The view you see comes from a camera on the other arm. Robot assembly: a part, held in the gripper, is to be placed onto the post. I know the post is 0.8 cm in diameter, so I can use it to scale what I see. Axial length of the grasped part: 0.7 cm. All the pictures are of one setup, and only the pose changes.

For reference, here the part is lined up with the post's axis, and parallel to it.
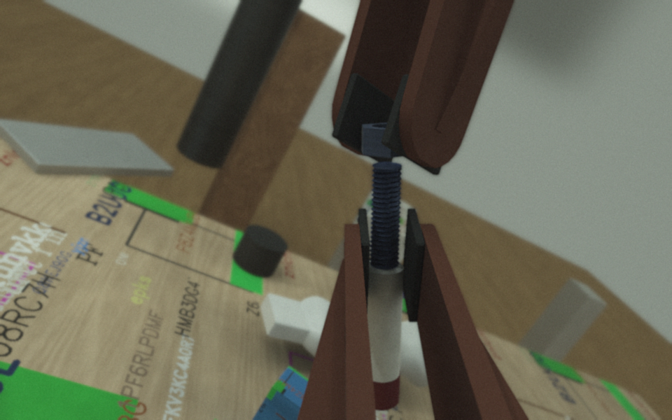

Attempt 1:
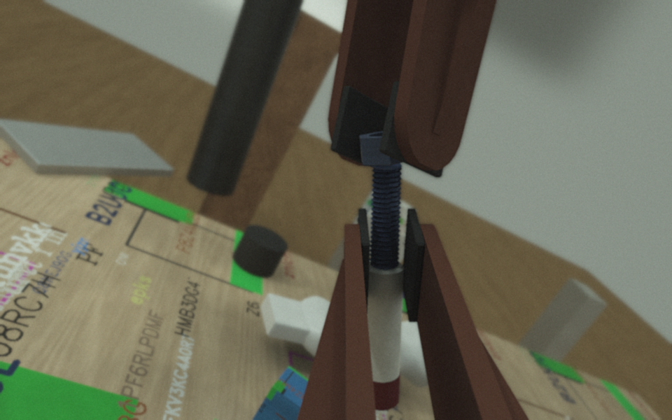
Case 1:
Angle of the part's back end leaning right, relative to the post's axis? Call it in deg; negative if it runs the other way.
-6
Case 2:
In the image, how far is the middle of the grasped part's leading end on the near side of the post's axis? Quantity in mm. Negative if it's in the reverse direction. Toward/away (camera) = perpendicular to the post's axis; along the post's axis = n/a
0
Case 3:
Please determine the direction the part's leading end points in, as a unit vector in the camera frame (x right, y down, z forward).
[0.11, 0.96, 0.25]
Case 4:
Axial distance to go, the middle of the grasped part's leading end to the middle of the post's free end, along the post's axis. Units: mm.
1 mm

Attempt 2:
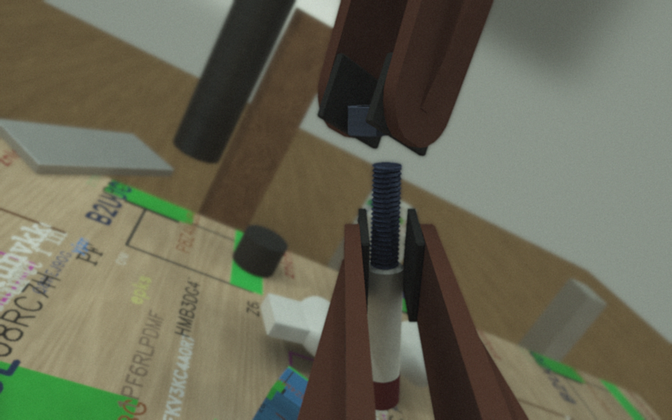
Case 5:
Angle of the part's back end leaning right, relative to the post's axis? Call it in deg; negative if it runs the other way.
-1
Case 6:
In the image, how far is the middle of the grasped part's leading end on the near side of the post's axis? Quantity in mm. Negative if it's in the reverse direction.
-1
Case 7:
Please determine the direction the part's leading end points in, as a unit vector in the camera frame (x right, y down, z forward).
[0.02, 0.97, 0.25]
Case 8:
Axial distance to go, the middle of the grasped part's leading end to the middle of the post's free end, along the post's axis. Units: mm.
8 mm

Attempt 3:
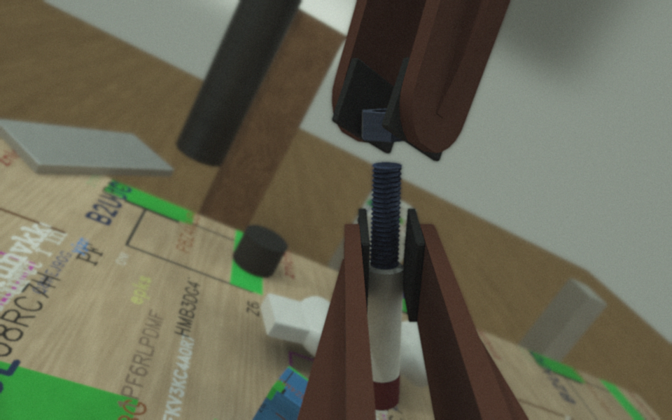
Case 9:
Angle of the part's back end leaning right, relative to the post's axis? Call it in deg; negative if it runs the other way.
0
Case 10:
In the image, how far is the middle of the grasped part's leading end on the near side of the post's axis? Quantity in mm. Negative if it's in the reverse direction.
0
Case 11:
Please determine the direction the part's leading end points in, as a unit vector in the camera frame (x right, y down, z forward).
[0.00, 0.96, 0.27]
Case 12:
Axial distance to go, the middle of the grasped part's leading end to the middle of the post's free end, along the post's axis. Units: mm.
7 mm

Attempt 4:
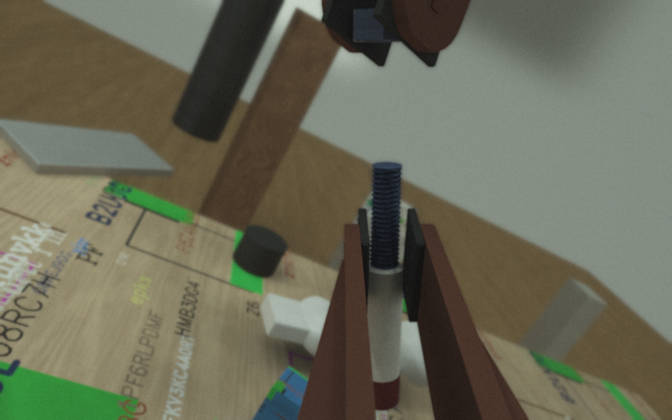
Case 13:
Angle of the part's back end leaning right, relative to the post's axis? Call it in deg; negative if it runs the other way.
0
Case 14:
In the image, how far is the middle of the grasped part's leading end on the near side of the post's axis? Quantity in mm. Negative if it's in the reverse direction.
-1
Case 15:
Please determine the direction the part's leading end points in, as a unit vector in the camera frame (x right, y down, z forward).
[0.00, 0.96, 0.28]
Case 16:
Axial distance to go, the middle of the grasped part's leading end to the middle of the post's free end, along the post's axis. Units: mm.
30 mm

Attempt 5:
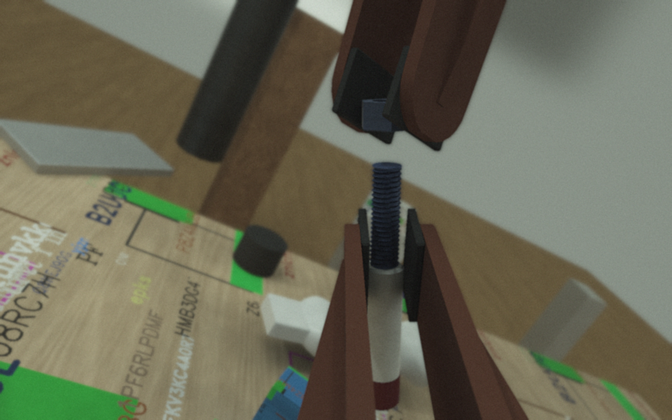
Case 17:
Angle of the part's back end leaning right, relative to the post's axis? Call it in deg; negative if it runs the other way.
0
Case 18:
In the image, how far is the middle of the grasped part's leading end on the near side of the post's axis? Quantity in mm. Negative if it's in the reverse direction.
0
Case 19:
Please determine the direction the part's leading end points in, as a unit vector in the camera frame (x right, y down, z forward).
[0.00, 0.96, 0.28]
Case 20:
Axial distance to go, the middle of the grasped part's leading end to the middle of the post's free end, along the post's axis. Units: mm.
9 mm

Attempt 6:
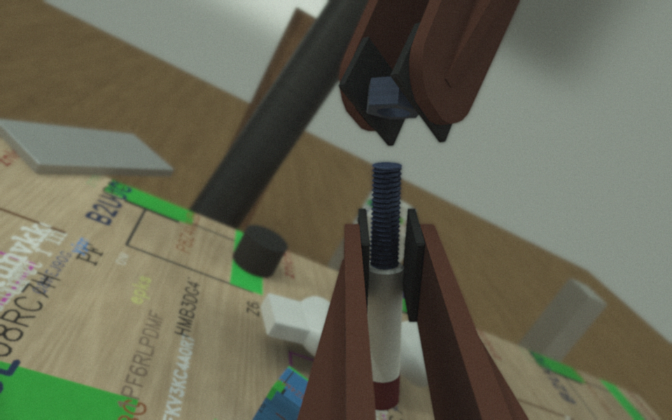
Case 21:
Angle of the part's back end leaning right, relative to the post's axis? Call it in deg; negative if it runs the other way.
4
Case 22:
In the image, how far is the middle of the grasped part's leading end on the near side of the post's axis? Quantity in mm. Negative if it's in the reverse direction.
1
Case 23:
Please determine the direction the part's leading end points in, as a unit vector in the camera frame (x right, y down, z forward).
[-0.10, 0.99, -0.06]
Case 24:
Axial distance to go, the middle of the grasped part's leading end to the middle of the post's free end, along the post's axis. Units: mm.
13 mm

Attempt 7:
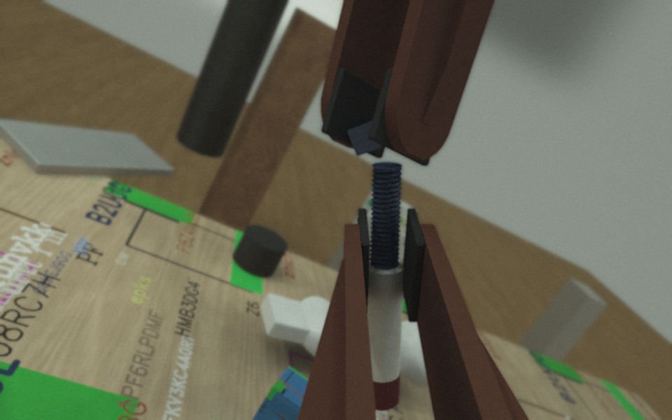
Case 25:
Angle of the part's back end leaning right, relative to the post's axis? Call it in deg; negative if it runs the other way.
-22
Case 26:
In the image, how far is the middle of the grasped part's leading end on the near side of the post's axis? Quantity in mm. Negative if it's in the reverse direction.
0
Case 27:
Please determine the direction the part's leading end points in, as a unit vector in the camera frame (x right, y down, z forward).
[0.36, 0.92, 0.13]
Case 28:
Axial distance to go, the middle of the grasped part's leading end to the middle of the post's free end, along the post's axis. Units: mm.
4 mm
